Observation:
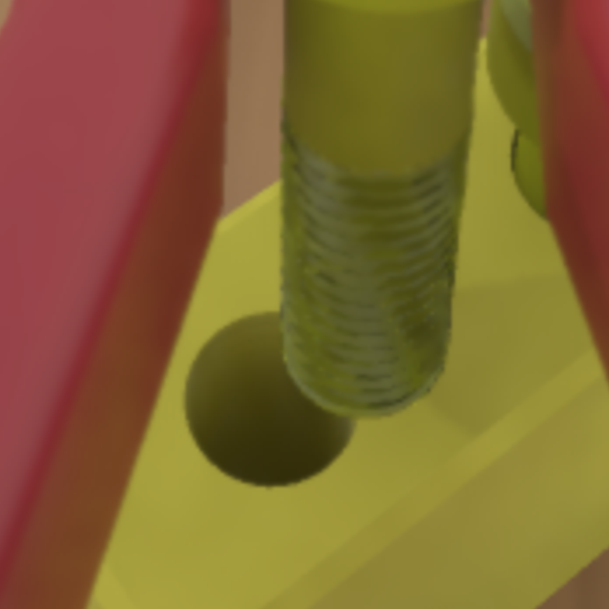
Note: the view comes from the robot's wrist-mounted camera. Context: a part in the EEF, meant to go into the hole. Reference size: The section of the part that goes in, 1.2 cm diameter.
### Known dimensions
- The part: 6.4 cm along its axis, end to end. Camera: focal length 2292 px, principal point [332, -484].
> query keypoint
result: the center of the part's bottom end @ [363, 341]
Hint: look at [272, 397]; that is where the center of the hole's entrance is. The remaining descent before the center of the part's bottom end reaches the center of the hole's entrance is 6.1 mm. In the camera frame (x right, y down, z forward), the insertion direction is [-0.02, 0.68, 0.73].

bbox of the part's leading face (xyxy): [281, 266, 445, 421]
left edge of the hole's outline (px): [184, 393]
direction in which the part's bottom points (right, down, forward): [-0.02, 0.74, 0.67]
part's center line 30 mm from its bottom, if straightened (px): [379, 133]
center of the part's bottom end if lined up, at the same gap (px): [272, 362]
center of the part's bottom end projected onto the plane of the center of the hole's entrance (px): [361, 377]
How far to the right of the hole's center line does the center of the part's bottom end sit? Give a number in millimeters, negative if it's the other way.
6.3
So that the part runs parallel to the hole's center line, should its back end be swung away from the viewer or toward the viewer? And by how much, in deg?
toward, 5°
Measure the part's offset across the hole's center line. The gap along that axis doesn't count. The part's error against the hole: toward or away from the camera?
Away
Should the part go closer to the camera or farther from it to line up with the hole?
Closer
